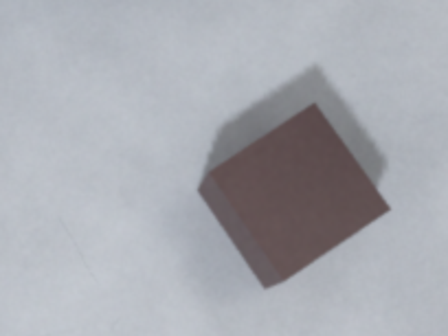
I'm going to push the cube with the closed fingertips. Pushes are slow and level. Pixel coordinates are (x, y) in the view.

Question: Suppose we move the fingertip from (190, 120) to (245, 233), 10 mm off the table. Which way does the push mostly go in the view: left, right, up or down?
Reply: down

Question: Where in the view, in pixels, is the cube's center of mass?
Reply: (288, 199)

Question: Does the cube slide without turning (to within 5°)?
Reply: No
